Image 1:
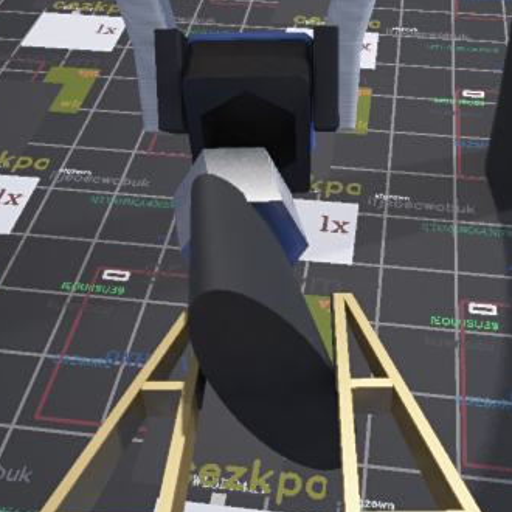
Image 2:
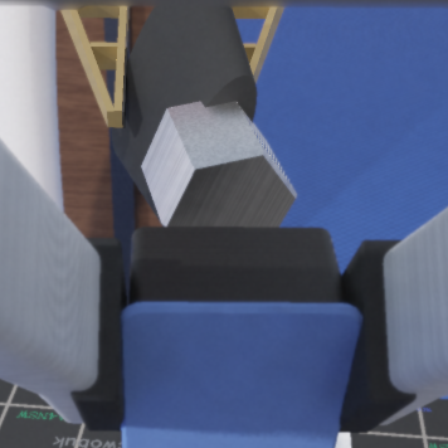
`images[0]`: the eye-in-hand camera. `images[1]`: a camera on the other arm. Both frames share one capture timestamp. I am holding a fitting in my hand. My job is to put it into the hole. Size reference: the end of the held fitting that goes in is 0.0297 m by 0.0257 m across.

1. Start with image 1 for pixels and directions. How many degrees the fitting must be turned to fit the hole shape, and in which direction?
23° clockwise
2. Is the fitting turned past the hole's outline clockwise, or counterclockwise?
counterclockwise
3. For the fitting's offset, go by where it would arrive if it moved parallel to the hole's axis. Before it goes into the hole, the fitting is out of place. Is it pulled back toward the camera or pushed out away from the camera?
Pulled back
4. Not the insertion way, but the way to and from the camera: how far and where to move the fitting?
2.6 mm farther from the camera
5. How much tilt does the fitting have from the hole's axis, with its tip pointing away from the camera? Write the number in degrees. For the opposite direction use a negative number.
4
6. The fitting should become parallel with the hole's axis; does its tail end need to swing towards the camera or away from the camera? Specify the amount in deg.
4 deg away
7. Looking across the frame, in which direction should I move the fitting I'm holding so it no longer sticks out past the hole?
To the right.
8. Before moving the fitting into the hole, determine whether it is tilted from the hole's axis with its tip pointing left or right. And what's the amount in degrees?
11 deg left
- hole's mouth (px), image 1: (249, 139)
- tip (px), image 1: (231, 191)
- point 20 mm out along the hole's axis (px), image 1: (245, 179)
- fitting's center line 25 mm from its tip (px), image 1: (246, 250)
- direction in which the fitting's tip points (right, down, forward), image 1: [-0.21, -0.64, 0.74]
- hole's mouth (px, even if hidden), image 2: (225, 313)
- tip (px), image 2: (231, 212)
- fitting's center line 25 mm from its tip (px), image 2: (203, 151)
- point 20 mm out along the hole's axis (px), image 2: (220, 252)
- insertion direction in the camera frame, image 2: [-0.01, 0.70, -0.71]
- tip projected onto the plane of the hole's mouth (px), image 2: (241, 300)
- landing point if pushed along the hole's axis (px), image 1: (239, 129)
